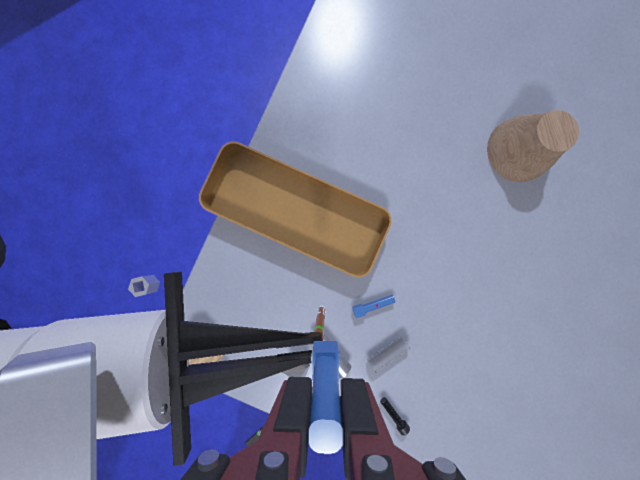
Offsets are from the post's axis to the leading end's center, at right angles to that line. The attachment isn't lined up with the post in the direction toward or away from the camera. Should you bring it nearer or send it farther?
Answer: Farther
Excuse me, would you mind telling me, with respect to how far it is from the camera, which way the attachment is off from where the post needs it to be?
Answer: Too near the camera
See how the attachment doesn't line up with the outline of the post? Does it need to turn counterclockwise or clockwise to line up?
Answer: counterclockwise
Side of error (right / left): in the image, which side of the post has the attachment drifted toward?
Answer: Right
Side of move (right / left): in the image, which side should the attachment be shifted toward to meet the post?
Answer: Left
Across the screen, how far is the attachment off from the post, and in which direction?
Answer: 5.0 mm to the right
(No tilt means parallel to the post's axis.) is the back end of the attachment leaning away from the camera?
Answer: yes
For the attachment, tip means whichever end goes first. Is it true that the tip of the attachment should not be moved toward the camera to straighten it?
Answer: Yes
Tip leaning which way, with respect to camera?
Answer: Toward the camera.
